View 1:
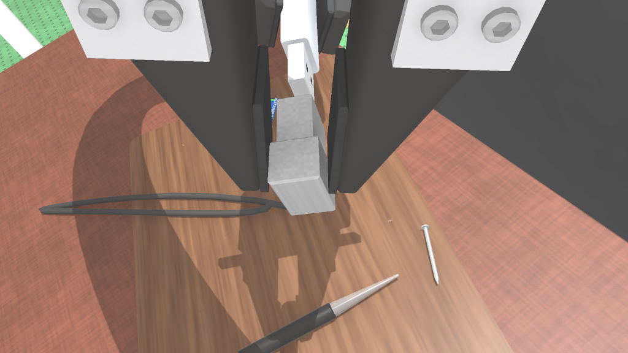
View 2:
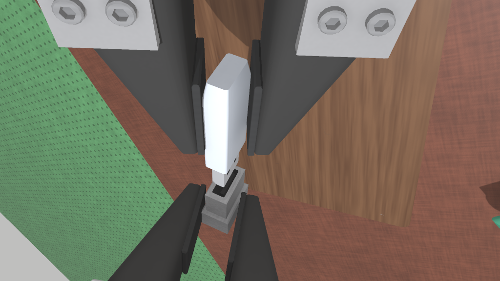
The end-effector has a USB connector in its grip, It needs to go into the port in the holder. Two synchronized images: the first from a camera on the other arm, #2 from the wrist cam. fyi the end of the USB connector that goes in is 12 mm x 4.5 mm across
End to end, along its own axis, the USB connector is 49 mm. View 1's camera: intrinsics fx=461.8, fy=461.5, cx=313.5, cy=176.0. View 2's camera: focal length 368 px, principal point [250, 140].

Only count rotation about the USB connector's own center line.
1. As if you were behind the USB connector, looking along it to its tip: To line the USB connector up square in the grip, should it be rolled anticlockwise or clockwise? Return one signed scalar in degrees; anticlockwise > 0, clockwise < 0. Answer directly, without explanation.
25
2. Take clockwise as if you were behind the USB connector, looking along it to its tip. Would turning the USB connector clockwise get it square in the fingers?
no
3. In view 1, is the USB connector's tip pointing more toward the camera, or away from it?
toward
